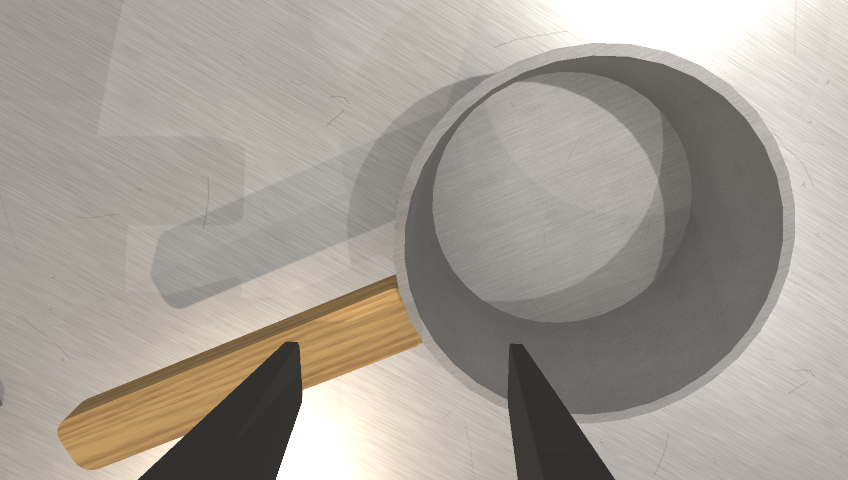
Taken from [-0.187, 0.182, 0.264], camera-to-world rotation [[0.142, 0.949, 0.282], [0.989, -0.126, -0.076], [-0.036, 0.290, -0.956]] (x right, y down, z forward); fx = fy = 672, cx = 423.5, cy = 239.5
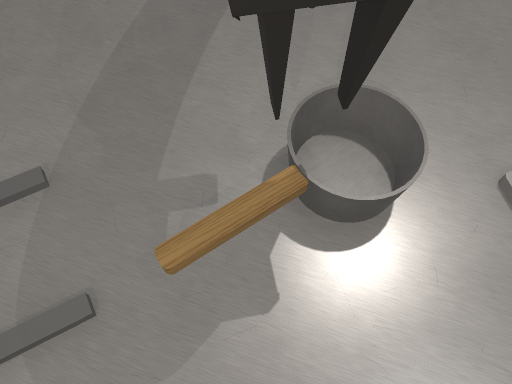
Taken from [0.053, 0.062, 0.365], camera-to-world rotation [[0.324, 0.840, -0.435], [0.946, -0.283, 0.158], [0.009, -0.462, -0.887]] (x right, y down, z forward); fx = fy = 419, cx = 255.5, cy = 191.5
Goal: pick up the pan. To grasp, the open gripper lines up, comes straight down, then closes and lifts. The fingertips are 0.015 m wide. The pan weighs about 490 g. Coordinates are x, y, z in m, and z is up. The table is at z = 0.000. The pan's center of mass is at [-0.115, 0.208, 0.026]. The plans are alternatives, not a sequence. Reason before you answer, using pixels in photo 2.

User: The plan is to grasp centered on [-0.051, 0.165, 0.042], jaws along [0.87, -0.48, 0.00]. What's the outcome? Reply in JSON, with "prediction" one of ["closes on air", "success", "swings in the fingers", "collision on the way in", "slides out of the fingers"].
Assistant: Open fingertips: [326, 258] and [331, 206]
Their height above the table: 0.042 m
Way in: a finger hits the pan at [331, 192].
Answer: {"prediction": "collision on the way in"}

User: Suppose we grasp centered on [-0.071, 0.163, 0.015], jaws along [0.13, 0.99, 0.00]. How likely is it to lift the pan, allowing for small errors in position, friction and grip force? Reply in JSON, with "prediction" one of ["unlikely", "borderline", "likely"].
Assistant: Open fingertips: [287, 228] and [337, 219]
Their height above the table: 0.015 m
Way in: a finger hits the pan at [347, 194].
Answer: {"prediction": "unlikely"}

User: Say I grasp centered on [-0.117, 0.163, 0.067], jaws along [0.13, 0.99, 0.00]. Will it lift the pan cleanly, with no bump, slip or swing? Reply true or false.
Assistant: Open fingertips: [272, 157] and [326, 148]
Their height above the table: 0.067 m
Way in: clear.
Between the pads: nothing. They close 0.004 m short of it.
Answer: false
